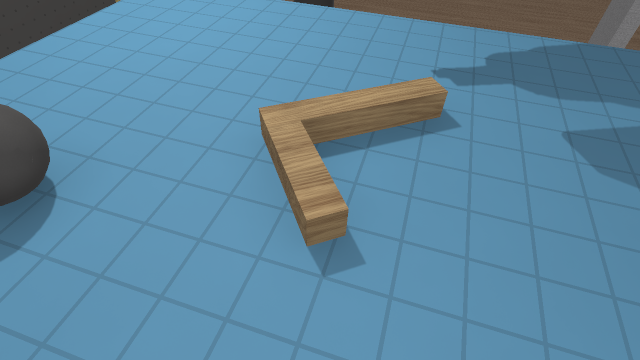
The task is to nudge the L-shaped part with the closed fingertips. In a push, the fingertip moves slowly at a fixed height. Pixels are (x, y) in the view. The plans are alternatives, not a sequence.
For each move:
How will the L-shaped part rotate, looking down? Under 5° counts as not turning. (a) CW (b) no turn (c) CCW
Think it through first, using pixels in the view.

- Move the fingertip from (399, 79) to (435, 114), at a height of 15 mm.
Center of mass: (338, 133)
Looking along the push, its line passes 83 mm left of the center of mass.
Pushing on the left turns it clockwise.
Answer: a

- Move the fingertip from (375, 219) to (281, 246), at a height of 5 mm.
Center of mass: (338, 133)
Looking along the push, its line passes 80 mm left of the center of mass.
Pushing on the left turns it clockwise.
Answer: a

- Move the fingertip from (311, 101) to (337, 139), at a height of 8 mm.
Center of mass: (338, 133)
Looking along the push, its line passes 1 mm right of the center of mass.
That leaves almost no lever to turn it.
Answer: b

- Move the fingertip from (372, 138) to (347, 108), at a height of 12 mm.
Center of mass: (338, 133)
Looking along the push, its line passes 22 mm right of the center of mass.
Pushing on the right turns it counterclockwise.
Answer: c

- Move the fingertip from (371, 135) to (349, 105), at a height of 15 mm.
Center of mass: (338, 133)
Looking along the push, its line passes 22 mm right of the center of mass.
Pushing on the right turns it counterclockwise.
Answer: c
